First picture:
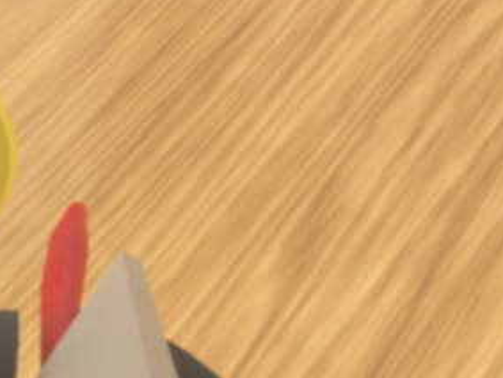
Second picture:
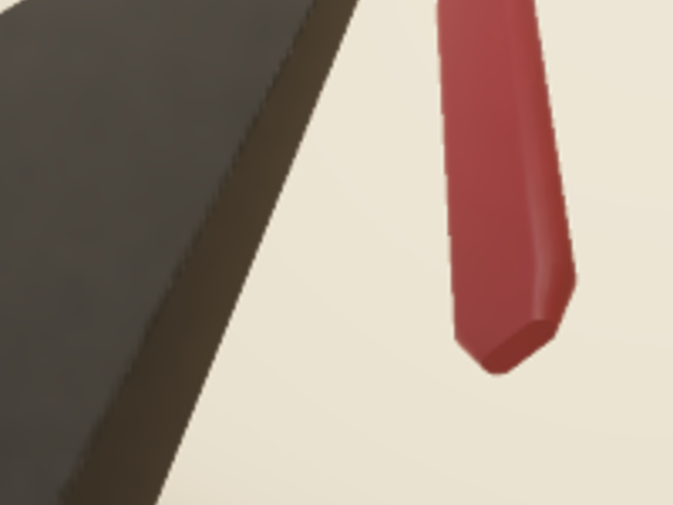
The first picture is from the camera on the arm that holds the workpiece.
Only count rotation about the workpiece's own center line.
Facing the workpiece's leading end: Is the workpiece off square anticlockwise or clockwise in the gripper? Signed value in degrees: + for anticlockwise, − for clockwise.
32
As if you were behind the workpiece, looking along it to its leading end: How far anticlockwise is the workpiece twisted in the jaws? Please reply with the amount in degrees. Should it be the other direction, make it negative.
-32
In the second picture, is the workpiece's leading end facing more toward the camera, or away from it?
Toward
